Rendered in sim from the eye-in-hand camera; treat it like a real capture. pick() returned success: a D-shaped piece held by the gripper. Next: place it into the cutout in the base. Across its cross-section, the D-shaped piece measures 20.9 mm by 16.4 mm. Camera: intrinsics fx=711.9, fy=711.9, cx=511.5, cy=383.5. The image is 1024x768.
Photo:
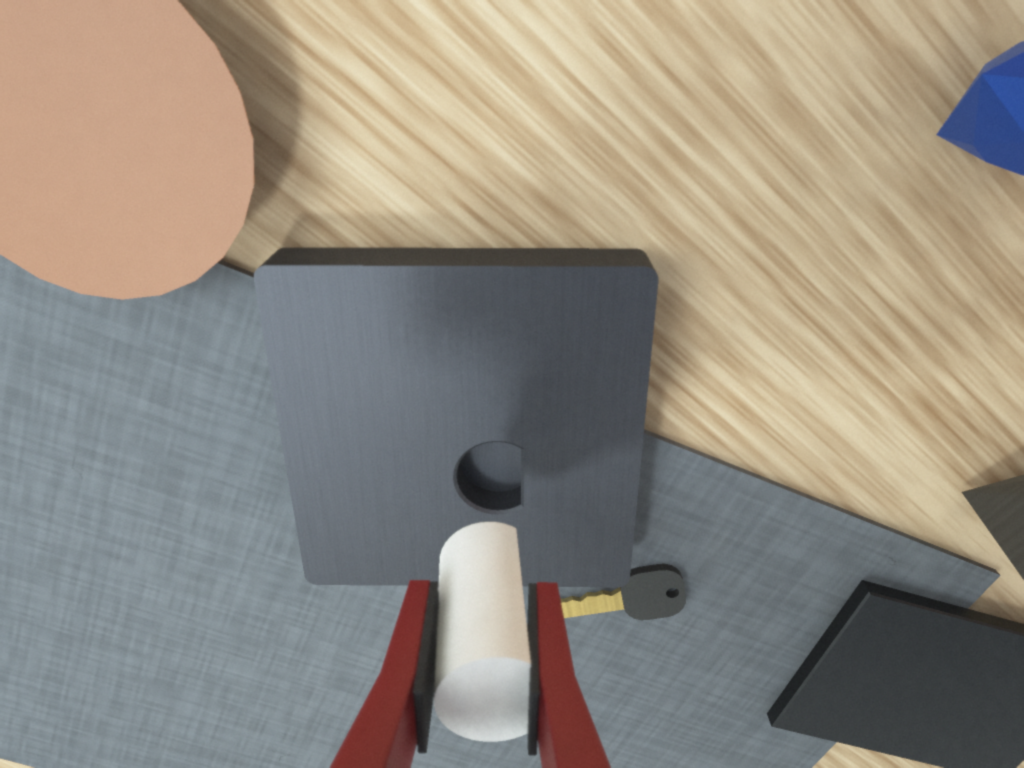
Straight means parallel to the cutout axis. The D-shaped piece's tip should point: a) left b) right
b
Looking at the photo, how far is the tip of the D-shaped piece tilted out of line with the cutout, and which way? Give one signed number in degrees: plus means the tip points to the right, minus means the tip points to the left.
-4.2°
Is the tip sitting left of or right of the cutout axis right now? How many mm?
1.1 mm left
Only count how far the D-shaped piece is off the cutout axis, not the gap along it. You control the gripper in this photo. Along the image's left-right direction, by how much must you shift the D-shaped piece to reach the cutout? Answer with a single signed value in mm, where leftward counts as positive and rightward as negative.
-1.1 mm
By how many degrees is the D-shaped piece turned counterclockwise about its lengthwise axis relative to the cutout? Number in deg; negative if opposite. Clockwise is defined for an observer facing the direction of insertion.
-0.8
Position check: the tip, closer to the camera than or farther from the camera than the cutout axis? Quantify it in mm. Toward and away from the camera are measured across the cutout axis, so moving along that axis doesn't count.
0.1 mm closer
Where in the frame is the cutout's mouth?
[497, 478]
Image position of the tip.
[488, 560]
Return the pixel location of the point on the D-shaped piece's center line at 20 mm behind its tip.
[491, 630]
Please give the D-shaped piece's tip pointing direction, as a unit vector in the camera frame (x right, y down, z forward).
[-0.06, -0.45, 0.89]
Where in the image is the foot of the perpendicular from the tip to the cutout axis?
[492, 561]
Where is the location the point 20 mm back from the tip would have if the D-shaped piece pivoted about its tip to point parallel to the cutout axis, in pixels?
[483, 630]
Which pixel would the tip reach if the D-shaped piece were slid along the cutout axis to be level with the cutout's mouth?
[493, 478]
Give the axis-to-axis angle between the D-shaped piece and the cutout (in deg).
4.3
